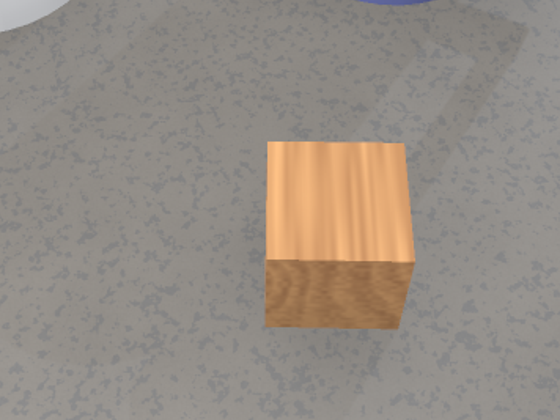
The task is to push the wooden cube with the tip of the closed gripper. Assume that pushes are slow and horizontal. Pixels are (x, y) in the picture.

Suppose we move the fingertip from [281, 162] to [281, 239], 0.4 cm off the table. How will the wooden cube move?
It slides, and turns counterclockwise by about 20° (seen from above).
